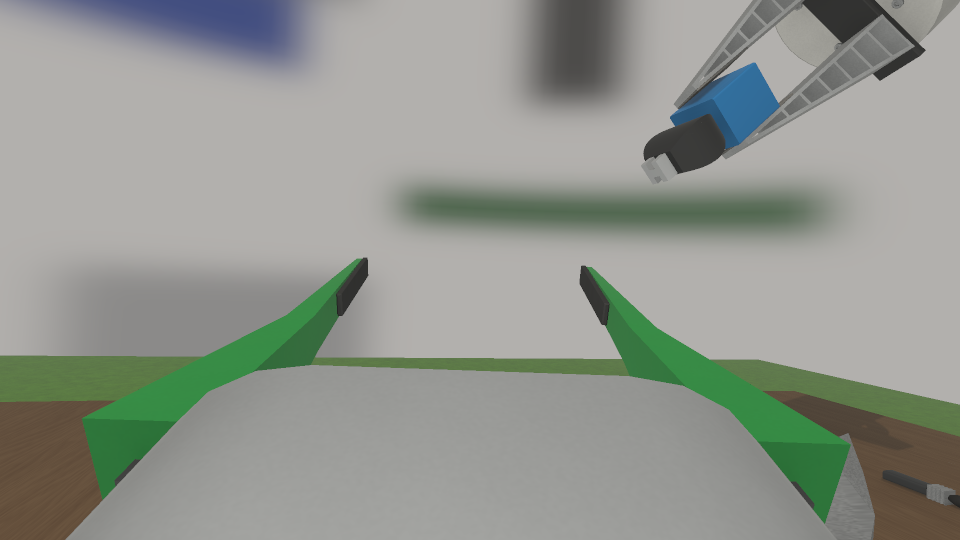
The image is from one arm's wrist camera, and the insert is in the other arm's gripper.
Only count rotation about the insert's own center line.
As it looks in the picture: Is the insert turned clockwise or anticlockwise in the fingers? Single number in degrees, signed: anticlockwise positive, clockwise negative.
-16

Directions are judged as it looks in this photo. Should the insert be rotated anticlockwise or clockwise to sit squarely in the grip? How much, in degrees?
Anticlockwise, 16°

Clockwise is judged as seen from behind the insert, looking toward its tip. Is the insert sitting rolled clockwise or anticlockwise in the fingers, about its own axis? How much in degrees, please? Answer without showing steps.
Anticlockwise, 16°

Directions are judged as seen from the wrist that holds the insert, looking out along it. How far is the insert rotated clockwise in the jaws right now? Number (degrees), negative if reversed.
-16
